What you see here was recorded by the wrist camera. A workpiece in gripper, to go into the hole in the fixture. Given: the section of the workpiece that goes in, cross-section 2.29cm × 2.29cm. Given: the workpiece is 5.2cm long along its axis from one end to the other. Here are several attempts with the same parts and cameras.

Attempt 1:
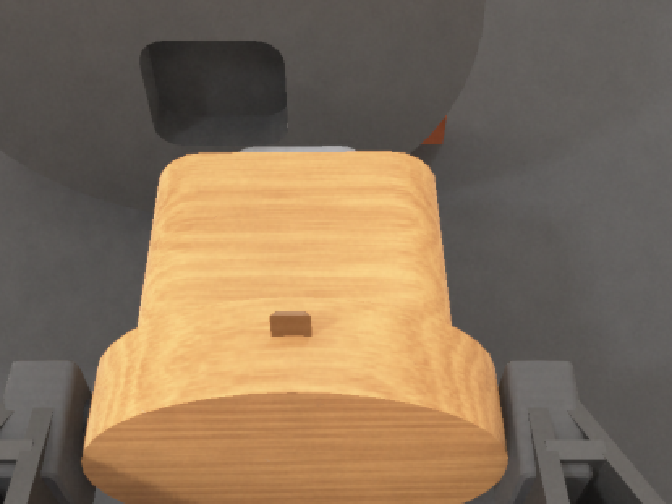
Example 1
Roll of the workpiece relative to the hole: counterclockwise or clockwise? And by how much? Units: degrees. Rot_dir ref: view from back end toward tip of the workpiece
0°
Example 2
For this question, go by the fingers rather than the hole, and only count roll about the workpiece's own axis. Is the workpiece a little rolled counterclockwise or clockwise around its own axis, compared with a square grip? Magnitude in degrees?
0°
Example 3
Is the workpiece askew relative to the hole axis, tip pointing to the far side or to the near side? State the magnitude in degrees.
far side, 3°
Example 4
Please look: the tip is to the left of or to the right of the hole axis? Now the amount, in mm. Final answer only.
right, 16 mm
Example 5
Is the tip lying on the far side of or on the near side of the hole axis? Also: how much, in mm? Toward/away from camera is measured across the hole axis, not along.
far side, 6 mm

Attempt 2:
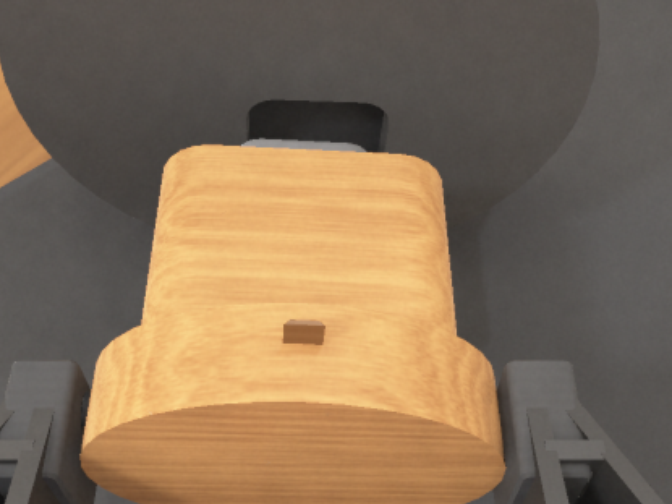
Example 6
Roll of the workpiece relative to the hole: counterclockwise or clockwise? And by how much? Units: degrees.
clockwise, 1°
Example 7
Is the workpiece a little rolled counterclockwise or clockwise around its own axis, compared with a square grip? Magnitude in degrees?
clockwise, 4°
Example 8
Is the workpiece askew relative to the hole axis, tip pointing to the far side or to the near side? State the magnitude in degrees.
far side, 2°
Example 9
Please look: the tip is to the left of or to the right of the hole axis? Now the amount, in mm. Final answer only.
left, 2 mm
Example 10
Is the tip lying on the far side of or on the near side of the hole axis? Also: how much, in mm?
near side, 2 mm

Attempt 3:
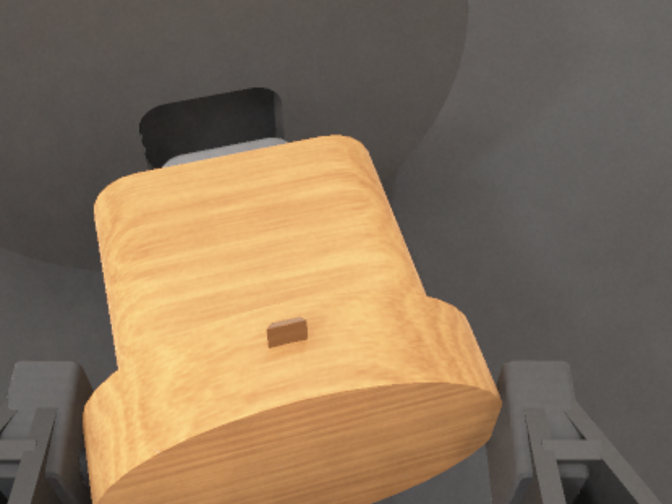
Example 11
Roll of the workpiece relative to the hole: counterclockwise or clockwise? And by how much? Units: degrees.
0°
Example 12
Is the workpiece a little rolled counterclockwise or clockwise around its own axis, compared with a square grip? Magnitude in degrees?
0°
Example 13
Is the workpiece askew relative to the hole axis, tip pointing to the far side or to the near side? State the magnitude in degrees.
0°
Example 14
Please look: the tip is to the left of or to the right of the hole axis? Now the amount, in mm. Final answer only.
0 mm

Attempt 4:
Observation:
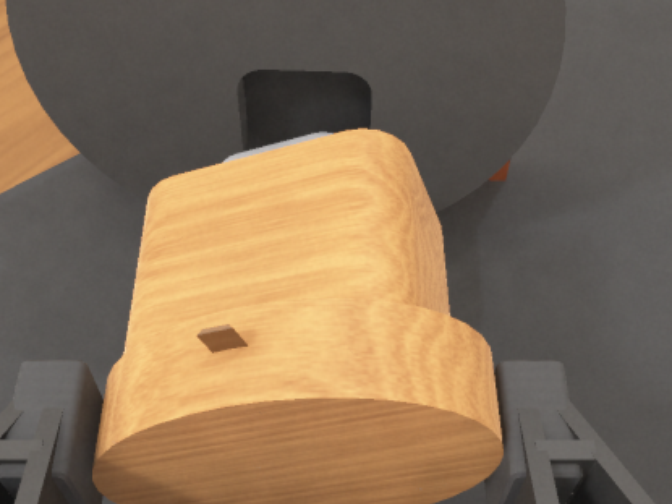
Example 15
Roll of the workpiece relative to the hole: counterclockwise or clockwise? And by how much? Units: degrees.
counterclockwise, 20°
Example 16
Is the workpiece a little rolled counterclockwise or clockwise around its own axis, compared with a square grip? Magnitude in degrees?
counterclockwise, 20°
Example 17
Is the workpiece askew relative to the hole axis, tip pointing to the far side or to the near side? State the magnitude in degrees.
near side, 3°
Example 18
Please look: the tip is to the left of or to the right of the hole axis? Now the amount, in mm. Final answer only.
0 mm
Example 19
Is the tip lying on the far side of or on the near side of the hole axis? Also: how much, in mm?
near side, 4 mm

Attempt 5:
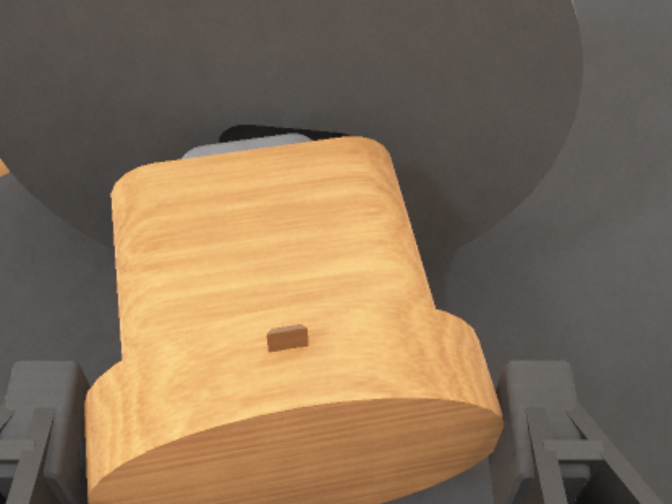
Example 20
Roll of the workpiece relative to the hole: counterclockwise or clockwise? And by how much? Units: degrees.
counterclockwise, 7°
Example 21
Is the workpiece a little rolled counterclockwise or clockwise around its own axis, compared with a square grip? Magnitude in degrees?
0°
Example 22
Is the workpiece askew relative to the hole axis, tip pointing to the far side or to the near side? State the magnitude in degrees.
near side, 1°
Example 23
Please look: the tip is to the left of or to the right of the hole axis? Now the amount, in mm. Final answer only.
left, 6 mm
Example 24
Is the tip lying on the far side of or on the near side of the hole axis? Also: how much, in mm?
near side, 2 mm
